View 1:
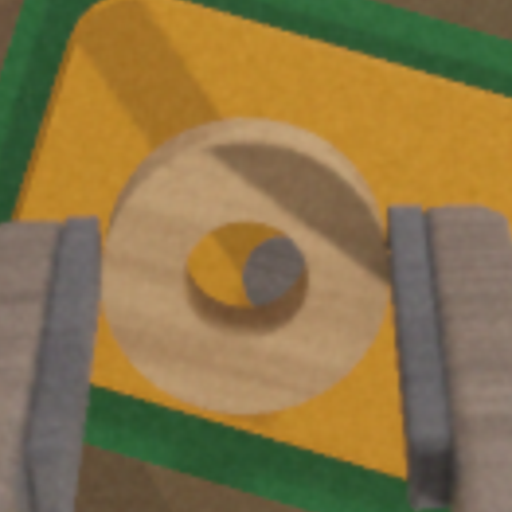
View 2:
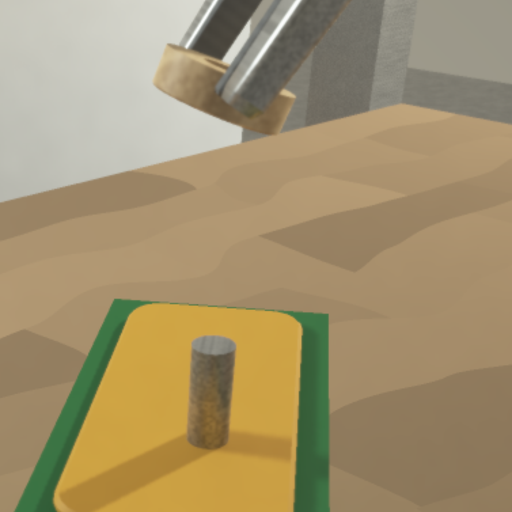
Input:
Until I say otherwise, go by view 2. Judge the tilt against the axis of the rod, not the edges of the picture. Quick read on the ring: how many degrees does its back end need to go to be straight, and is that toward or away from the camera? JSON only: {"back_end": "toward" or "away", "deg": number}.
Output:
{"back_end": "toward", "deg": 6}
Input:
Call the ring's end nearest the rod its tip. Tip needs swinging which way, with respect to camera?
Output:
Away from the camera.
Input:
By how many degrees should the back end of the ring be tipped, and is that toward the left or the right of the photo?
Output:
21°, toward the left.
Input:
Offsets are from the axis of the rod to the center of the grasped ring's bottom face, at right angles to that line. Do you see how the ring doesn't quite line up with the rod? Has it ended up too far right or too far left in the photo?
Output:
It's ended up too far left.
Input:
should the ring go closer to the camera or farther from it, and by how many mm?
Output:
farther from the camera, 3 mm
